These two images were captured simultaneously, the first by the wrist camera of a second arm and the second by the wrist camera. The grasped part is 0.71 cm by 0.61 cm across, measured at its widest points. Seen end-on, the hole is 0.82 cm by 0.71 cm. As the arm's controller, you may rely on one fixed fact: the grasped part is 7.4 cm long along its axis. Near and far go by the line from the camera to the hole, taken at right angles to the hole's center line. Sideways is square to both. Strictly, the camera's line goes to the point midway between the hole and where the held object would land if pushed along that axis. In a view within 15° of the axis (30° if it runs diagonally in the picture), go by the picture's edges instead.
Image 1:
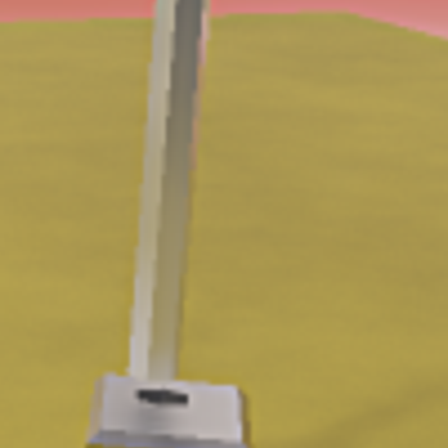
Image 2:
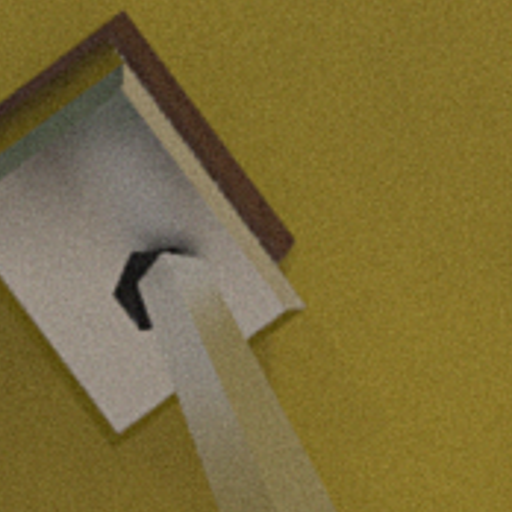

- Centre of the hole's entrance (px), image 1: [163, 397]
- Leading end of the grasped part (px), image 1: [153, 375]
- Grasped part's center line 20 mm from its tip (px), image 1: [165, 226]
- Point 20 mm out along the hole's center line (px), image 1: [175, 250]
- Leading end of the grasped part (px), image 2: [177, 290]
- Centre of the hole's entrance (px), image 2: [157, 289]
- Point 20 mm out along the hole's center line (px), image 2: [189, 368]
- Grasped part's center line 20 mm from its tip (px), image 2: [213, 371]
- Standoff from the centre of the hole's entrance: 2.9 mm
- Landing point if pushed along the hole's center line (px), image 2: [173, 280]
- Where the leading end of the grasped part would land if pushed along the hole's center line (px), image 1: [151, 395]
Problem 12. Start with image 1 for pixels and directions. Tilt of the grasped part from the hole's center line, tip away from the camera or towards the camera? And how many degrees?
0°
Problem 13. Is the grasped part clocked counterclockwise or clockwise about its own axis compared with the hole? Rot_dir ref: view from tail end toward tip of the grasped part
Clockwise
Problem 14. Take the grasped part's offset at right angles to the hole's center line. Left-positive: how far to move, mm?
-1.6 mm
